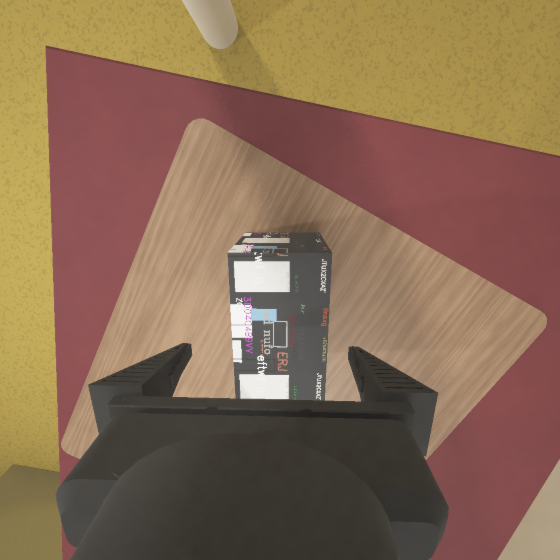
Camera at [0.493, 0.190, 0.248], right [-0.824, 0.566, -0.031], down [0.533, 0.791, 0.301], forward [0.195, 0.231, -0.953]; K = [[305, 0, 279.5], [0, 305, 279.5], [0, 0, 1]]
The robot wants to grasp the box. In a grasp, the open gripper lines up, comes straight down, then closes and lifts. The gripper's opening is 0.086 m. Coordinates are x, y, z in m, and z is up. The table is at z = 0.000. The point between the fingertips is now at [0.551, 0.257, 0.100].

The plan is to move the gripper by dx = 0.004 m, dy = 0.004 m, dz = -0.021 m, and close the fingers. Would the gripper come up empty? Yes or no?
Yes

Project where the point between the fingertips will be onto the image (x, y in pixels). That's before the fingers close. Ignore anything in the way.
[270, 340]

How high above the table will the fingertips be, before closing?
0.079 m
